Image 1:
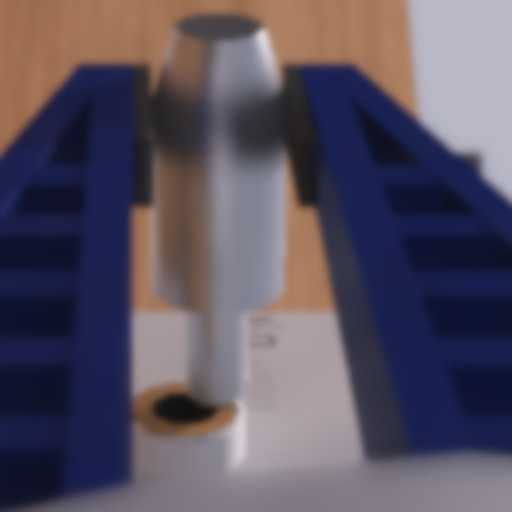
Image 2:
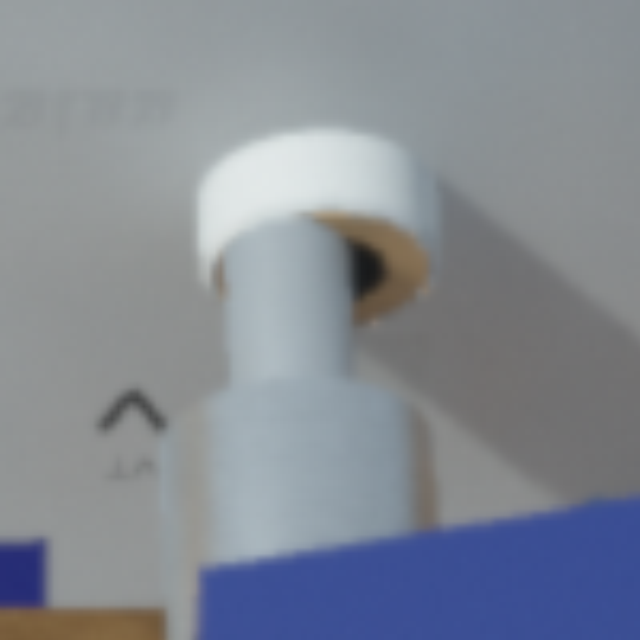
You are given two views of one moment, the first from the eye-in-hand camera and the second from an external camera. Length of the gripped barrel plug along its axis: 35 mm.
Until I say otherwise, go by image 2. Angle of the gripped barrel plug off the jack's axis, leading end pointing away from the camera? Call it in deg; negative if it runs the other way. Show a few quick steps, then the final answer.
If it were straight, the gripped barrel plug would be seen about 56° from end-on
It's seen about 56° from end-on
Its back end leans 56 - 56 = 0°
So: 0

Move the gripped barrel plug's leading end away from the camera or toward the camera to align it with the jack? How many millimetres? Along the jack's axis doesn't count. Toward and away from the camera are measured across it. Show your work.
Image 2: leading end at (285, 238), jack at (321, 271)
Image 1: leading end at (216, 397), jack at (184, 409)
Let g be the gap along the axis, d the offset away from image 2's camera, and s the offset to the right in image 2
s ≈ -1.5 mm
In image 2 it looks -1.5 mm out along the axis: 0.84 g + 0.55 d = -1.5
In image 1 it looks 2.8 mm across the axis (right is positive): -0.99 d + 0.11 s = 2.8
Solving: g = 0.2 mm, d = -3.0 mm
So: away, 3.0 mm
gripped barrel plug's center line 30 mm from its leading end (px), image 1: (218, 83)
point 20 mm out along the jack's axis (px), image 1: (185, 199)
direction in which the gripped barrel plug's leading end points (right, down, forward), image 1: [0.00, 0.98, 0.20]
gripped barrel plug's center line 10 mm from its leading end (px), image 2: (295, 430)
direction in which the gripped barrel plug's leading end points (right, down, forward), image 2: [-0.02, -0.86, 0.52]
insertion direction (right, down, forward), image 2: [-0.02, -0.86, 0.52]
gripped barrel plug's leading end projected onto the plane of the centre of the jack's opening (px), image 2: (285, 236)
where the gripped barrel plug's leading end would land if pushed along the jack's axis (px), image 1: (216, 399)
